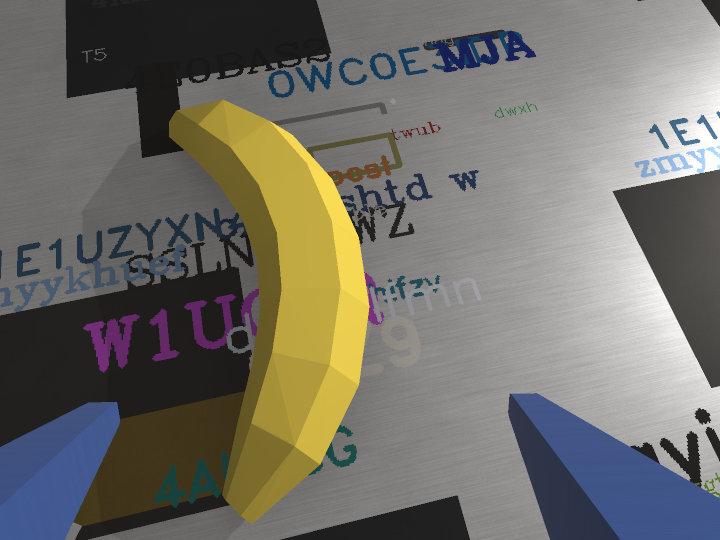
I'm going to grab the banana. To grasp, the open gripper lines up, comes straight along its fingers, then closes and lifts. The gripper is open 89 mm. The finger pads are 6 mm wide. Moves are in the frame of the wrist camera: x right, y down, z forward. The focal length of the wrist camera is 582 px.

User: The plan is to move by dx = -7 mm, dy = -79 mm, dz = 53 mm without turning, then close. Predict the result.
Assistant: The fingers miss it, and close on air.

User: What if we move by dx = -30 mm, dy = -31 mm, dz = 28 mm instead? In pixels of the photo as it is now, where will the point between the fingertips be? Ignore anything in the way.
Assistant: (212, 272)

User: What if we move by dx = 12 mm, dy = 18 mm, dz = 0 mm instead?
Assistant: (365, 487)

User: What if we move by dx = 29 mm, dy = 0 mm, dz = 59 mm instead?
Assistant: (417, 365)

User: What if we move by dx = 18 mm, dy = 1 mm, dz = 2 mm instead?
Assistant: (391, 409)

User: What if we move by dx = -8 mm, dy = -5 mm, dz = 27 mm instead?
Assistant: (294, 364)

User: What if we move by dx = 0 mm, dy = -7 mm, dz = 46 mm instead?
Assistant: (325, 348)
